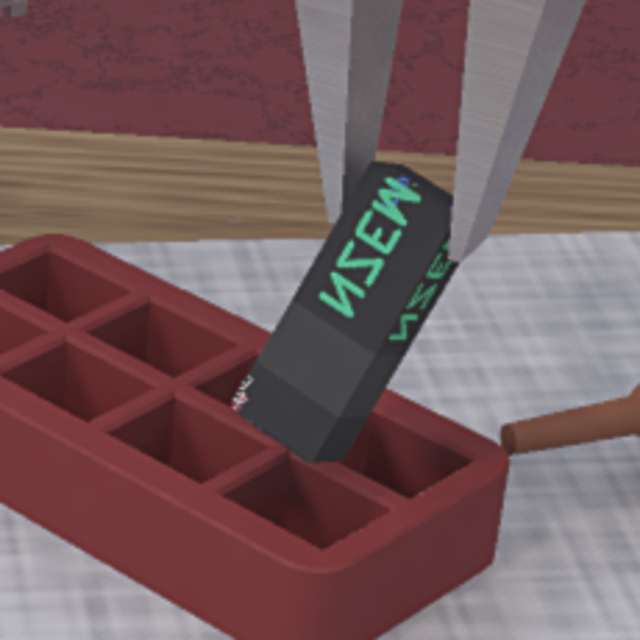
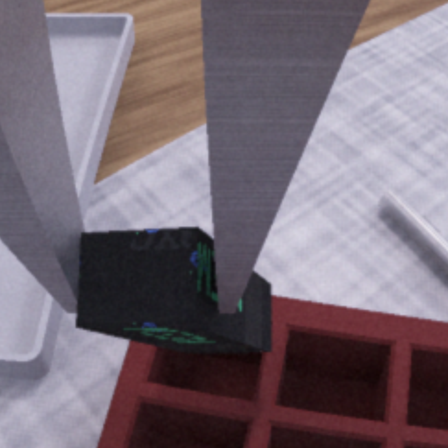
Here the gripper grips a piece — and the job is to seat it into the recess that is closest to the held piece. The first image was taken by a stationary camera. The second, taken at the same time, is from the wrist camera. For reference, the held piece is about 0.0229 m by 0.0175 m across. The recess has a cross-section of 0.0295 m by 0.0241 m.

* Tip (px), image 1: [285, 436]
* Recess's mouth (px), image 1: [306, 498]
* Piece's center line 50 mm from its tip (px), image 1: [399, 240]
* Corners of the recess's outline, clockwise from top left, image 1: [220, 491], [290, 453], [392, 505], [323, 547]
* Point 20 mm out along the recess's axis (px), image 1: [315, 422]
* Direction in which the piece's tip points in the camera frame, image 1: [-0.45, 0.83, 0.33]
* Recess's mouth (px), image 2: [208, 351]
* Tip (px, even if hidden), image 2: [229, 319]
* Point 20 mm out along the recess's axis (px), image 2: [204, 313]
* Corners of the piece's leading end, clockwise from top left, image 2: [191, 290], [269, 288], [269, 349], [190, 349]
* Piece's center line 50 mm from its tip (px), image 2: [159, 289]
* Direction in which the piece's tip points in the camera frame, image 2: [0.15, 0.23, 0.96]
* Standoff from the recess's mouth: 15 mm
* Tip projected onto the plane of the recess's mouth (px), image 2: [230, 347]
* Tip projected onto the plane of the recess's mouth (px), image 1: [279, 492]
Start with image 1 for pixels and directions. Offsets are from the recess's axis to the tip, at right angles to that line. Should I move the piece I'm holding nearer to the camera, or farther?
I should move it nearer.
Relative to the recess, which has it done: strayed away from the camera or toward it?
away
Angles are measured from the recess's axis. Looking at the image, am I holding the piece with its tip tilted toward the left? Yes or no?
Yes
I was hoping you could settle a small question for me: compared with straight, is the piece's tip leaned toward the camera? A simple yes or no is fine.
Yes
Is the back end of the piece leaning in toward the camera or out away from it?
away
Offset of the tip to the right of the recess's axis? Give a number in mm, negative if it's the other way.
-6
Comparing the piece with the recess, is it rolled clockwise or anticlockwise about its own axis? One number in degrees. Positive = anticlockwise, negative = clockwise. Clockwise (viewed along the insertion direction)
8
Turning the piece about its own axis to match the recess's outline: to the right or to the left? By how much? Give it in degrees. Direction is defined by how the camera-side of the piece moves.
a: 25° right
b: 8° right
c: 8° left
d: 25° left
c
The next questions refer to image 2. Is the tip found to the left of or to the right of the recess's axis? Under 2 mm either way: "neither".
Right
